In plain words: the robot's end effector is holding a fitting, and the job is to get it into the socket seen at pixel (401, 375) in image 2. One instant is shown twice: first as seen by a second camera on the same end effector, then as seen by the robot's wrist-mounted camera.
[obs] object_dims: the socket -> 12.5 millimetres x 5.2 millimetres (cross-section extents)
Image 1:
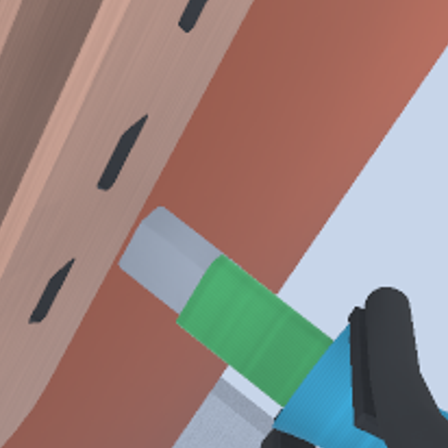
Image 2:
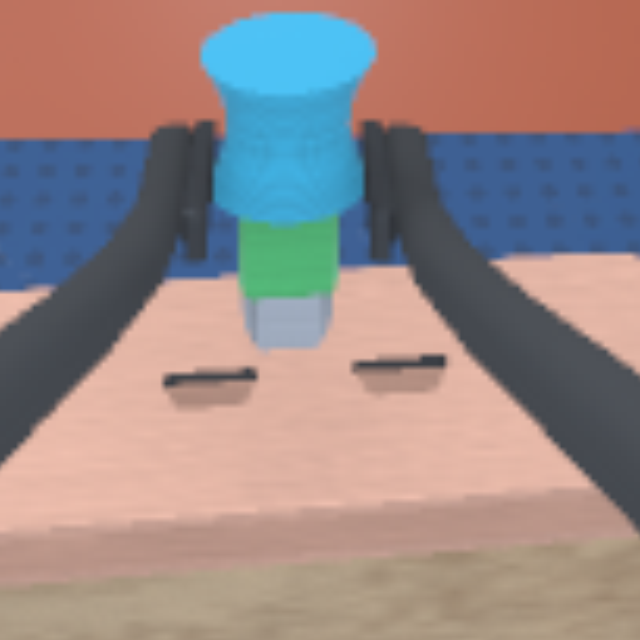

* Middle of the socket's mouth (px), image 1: (49, 294)
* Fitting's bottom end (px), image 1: (136, 239)
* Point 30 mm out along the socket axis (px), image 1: (216, 429)
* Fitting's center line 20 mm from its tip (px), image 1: (253, 331)
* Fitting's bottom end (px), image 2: (288, 336)
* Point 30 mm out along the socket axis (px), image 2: (414, 224)
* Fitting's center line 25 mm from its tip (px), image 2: (288, 207)
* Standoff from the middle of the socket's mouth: 6.3 mm
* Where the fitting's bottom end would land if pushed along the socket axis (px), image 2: (288, 365)
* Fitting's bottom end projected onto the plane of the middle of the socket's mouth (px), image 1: (100, 210)

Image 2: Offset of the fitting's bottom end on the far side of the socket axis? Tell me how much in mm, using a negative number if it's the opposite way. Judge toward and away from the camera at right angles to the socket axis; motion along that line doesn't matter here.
0.5

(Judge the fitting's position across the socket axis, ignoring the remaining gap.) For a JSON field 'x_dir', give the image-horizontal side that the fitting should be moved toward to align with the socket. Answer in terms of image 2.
right

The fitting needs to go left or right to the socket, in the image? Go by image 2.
Right

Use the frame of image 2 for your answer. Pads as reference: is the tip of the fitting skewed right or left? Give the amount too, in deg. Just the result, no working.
0°
